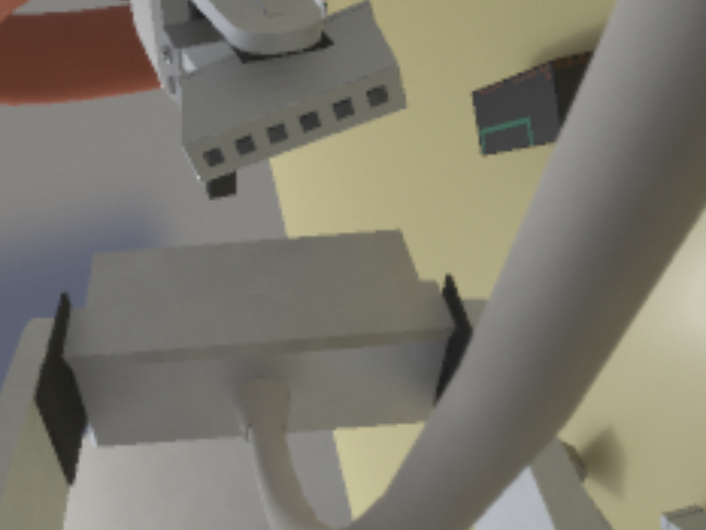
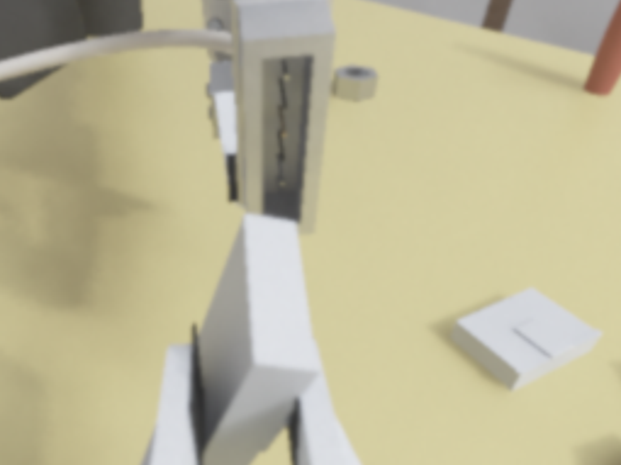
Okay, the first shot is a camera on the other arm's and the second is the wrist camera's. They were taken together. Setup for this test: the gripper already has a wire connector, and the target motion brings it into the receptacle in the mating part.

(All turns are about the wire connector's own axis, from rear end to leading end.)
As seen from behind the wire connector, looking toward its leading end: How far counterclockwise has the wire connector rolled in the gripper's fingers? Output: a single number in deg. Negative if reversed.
-17.7
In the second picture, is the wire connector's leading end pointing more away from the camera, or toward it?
Away
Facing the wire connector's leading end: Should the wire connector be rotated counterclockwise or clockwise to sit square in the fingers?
Clockwise
